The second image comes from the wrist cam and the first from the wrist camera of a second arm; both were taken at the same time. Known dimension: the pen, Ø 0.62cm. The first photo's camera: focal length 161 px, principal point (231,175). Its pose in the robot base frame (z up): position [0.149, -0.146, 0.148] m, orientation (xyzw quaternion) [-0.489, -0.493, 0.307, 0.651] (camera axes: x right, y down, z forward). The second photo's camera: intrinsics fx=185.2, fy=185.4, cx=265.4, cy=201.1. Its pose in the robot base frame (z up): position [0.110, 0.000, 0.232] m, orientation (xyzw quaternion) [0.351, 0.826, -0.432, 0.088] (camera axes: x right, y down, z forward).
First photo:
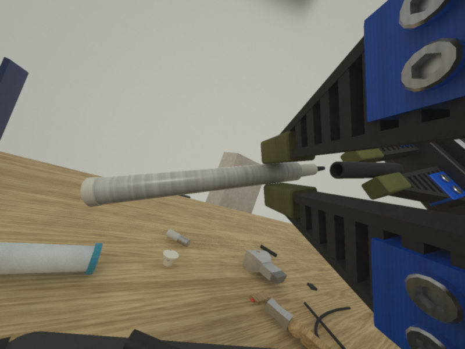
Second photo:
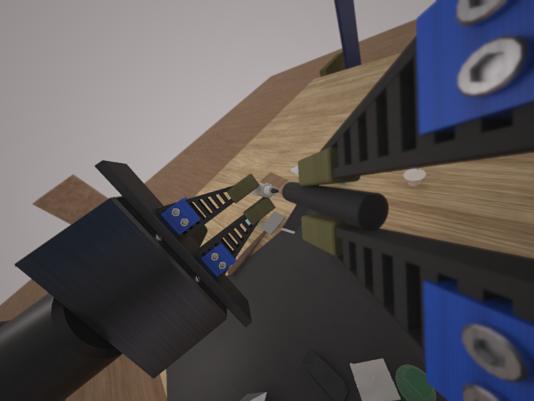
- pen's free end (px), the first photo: (323,168)
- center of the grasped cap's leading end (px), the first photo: (336,170)
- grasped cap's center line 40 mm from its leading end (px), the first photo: (385,170)
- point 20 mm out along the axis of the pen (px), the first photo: (351,165)
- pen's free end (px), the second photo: (277,191)
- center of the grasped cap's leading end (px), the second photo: (290,191)
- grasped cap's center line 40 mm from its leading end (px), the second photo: (350,206)
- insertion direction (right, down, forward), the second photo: [-0.27, -0.07, 0.96]
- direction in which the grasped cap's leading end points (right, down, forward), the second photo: [-0.30, -0.16, 0.94]
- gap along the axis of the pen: 12.0 mm
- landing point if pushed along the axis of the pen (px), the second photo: (282,191)
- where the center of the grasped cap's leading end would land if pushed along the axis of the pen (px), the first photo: (320,171)
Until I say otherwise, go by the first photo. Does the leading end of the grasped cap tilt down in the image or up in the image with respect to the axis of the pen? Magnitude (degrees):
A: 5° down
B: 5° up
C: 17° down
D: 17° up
B
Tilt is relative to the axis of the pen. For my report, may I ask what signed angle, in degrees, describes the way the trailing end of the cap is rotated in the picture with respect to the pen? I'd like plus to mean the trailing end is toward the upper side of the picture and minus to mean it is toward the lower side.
-5°
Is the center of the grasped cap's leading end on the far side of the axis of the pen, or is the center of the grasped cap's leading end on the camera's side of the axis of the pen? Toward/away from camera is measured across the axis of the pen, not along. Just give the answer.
far side
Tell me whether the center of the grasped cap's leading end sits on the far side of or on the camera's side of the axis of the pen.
far side
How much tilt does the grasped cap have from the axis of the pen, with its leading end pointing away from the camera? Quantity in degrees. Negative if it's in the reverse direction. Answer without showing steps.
1
